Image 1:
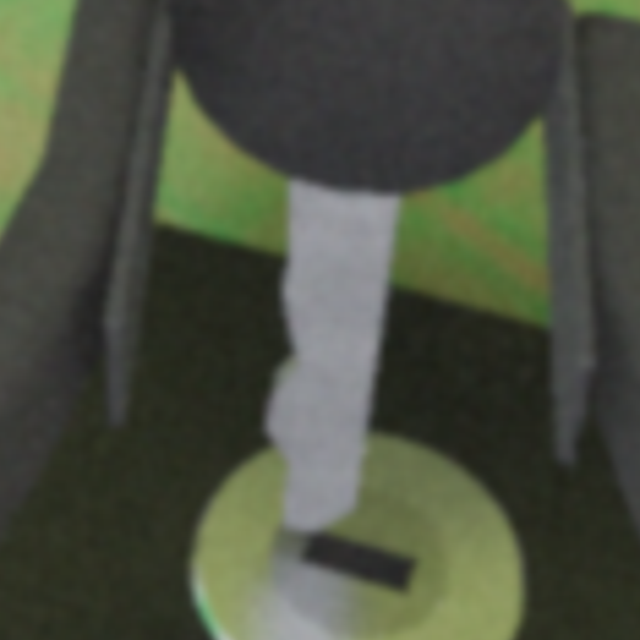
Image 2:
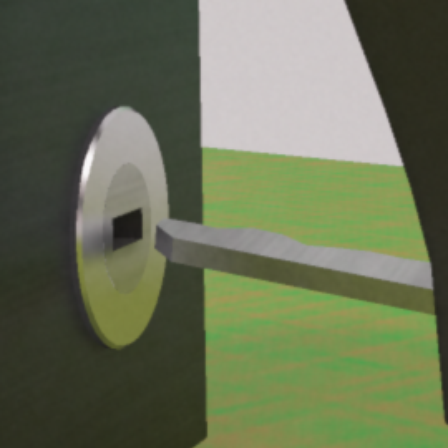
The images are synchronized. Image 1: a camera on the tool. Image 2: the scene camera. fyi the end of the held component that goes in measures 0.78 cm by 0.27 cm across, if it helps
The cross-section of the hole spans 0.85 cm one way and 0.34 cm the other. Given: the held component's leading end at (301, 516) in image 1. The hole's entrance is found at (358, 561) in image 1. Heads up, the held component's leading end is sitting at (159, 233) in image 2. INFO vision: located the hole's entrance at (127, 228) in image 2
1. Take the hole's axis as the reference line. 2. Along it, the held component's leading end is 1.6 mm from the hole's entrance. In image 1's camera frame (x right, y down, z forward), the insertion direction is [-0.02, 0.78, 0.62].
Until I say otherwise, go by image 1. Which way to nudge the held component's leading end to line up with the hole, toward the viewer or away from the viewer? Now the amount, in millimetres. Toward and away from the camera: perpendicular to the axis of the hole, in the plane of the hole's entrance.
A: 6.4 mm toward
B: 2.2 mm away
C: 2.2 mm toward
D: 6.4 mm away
C
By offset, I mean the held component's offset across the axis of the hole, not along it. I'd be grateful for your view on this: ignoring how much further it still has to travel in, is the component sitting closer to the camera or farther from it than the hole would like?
farther
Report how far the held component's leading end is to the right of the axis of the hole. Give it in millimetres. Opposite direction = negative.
-4.7
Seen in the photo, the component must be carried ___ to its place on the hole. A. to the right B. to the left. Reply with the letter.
A
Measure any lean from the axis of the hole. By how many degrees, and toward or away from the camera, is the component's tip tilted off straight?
9 degrees, toward the camera.
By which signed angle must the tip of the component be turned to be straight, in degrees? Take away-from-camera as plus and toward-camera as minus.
+9°
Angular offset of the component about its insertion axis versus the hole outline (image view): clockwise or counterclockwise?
counterclockwise
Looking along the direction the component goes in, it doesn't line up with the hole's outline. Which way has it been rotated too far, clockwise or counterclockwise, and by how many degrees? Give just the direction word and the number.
counterclockwise 9
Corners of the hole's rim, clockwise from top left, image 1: (312, 527), (418, 559), (406, 595), (299, 562)
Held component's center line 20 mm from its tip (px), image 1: (327, 314)
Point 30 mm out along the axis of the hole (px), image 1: (390, 294)
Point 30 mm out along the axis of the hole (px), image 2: (407, 236)
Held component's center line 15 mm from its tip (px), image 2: (291, 259)
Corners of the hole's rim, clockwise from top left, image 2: (111, 218), (141, 206), (142, 238), (112, 251)
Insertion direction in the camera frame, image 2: [-0.92, -0.06, 0.39]
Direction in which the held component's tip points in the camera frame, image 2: [-0.92, -0.22, 0.34]
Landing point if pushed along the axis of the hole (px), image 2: (145, 232)
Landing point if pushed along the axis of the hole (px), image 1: (300, 529)
